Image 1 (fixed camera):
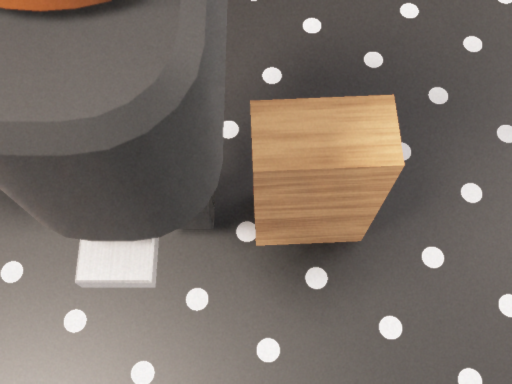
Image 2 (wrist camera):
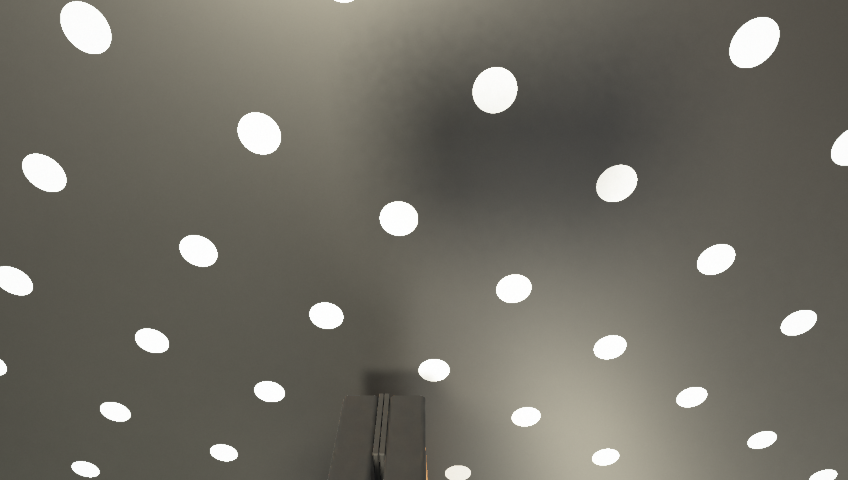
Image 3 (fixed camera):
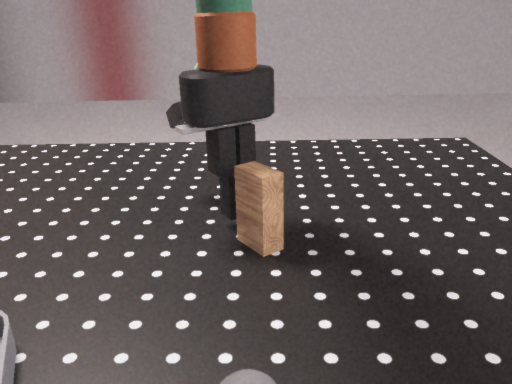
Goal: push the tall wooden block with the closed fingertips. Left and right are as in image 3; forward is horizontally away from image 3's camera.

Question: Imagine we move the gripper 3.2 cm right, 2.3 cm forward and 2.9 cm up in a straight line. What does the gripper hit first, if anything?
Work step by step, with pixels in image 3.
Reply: Path of the gripper's tip: [234, 214] to [260, 184]
Height above the table: 1.4 cm to 4.3 cm
Nothing is in the way.
Answer: Nothing
